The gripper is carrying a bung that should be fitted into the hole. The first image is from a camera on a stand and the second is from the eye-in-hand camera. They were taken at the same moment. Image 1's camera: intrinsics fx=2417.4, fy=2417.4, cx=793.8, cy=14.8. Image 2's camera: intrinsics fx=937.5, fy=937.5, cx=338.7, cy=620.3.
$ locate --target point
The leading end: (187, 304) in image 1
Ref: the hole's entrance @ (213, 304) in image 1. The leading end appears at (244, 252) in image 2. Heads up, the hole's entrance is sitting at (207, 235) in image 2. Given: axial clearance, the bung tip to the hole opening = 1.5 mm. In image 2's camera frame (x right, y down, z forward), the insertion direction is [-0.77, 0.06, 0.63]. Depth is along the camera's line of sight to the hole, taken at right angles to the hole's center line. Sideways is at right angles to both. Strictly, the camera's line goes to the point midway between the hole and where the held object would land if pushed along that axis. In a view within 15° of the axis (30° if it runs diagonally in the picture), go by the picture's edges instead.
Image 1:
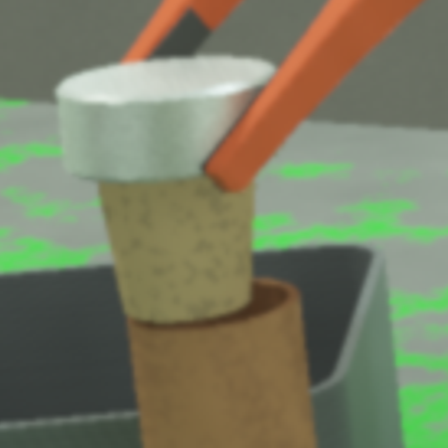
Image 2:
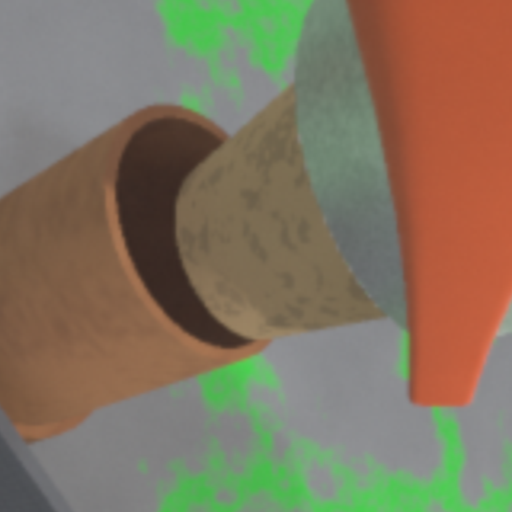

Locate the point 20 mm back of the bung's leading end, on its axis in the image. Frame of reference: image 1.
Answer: (179, 203)

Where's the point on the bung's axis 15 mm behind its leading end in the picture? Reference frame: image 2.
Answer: (326, 212)

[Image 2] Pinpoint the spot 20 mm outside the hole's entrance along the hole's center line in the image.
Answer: (323, 181)

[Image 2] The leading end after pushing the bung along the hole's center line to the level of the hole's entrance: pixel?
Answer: (236, 255)

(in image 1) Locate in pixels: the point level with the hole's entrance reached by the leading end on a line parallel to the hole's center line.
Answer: (188, 311)

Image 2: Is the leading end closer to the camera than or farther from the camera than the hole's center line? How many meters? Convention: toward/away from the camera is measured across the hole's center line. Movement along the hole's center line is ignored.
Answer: 0.0039 m farther

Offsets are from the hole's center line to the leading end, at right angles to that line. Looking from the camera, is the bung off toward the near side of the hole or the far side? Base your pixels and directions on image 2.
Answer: Far side

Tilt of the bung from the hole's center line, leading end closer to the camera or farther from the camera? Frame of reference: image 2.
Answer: farther

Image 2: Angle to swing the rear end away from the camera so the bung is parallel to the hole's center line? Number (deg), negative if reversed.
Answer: 1.9

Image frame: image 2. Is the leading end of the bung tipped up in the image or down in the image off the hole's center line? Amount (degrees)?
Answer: 1.5° down

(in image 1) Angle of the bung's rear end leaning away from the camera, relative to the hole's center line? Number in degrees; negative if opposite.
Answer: 1.3
